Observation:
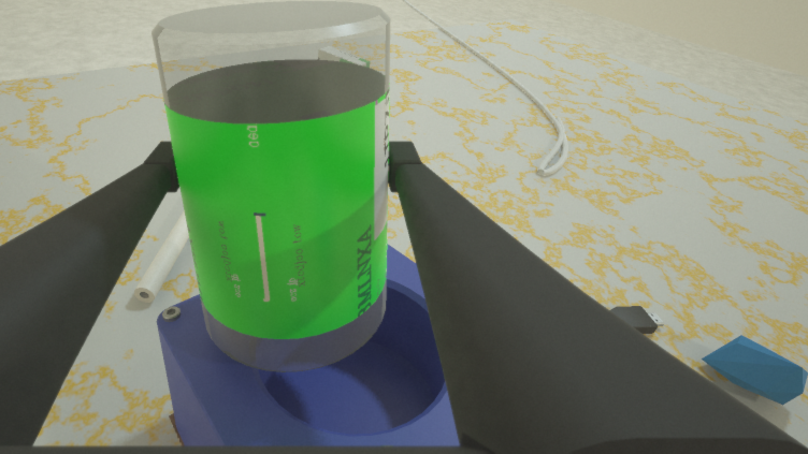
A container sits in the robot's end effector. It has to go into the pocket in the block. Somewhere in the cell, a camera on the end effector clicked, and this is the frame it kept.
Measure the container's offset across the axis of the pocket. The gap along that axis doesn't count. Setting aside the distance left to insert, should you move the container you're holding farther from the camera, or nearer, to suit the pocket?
Nearer
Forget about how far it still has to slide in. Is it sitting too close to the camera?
No
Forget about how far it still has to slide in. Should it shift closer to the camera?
Yes
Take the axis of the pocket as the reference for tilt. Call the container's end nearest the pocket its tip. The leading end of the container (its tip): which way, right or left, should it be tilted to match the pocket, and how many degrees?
Left, 2°
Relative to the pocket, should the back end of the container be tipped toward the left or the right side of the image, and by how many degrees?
Toward the right side, 2 degrees
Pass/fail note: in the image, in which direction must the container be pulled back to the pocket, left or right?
Right
